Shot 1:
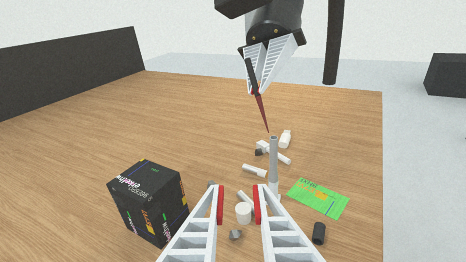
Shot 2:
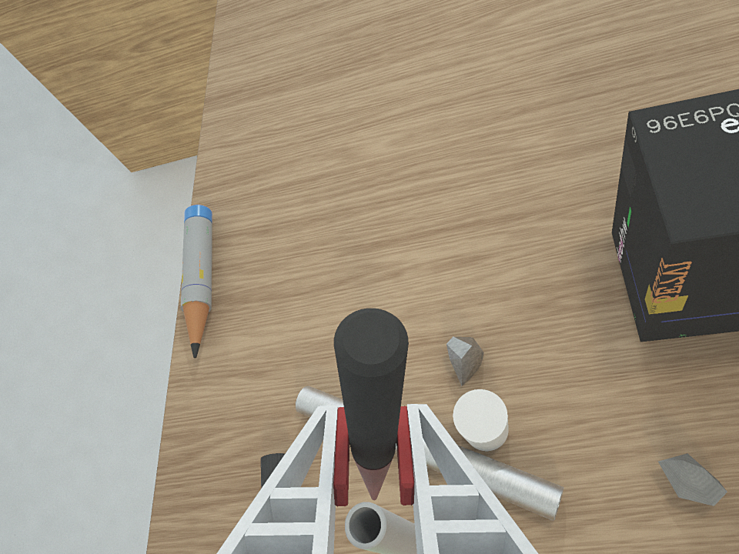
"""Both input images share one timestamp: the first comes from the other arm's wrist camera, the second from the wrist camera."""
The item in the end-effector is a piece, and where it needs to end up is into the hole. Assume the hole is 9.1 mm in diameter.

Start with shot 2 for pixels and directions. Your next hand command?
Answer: Swing the piece's tail end 7° toward the bottom of the picture and 14° to the far side, pivoting on its tip. Shift the piece 0.0072 m toward the bottom of the picture and 0.0026 m to the far side. Then slide it straight in.
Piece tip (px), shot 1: [268, 132]
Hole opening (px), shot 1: [273, 137]
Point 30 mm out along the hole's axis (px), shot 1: [274, 118]
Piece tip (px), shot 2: [374, 497]
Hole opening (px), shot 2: [364, 525]
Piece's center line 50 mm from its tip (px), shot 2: [373, 452]
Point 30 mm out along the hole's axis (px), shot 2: [326, 511]
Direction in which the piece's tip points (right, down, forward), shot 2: [0.02, 0.50, 0.87]
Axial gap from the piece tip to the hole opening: 0.0094 m
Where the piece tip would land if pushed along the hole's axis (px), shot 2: [383, 502]
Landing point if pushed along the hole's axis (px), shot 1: [268, 138]
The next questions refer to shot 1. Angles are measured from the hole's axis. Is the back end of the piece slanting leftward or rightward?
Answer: It slants leftward.
